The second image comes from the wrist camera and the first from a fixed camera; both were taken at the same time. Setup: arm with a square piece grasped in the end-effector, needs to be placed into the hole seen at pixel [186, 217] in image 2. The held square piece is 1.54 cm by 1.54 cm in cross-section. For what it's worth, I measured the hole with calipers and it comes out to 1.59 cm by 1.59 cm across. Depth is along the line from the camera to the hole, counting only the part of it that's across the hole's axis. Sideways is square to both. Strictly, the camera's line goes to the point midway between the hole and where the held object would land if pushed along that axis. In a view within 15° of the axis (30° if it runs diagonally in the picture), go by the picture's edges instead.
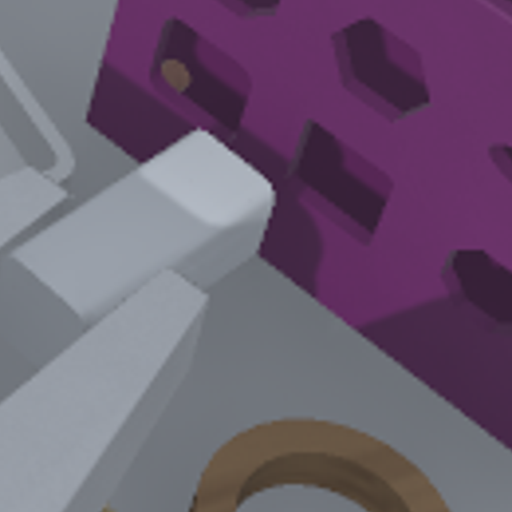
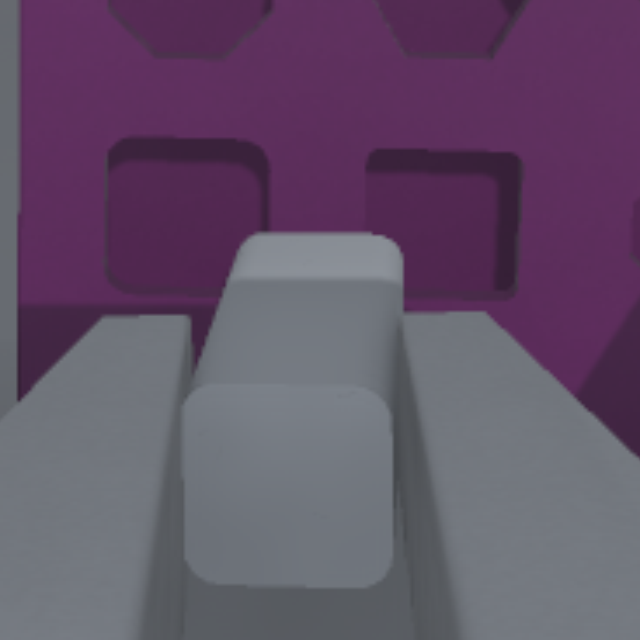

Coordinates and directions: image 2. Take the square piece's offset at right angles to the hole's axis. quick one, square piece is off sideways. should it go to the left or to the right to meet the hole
to the left
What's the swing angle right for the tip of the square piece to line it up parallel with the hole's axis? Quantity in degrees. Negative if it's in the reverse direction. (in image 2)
-4
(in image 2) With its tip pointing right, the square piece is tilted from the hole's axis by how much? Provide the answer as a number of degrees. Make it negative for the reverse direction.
4
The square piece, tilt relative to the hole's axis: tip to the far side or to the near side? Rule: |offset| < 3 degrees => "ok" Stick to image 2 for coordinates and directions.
ok
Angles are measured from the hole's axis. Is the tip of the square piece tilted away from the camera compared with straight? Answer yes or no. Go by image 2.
yes
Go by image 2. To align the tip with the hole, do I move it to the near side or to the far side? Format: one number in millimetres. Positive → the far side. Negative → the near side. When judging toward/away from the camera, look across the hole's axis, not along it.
-4.9
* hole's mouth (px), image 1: [199, 79]
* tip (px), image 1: [224, 192]
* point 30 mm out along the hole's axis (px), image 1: [65, 185]
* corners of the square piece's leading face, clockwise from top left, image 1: [194, 122], [278, 188], [254, 262], [172, 196]
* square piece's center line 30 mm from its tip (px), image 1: [80, 290]
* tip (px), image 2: [320, 314]
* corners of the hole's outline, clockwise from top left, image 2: [104, 135], [271, 140], [267, 299], [103, 294]
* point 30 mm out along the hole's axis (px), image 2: [161, 333]
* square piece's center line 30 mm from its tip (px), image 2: [295, 439]
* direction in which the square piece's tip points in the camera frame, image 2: [0.09, -0.11, 0.99]
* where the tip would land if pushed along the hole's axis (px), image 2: [320, 281]
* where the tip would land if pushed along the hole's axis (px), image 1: [262, 160]
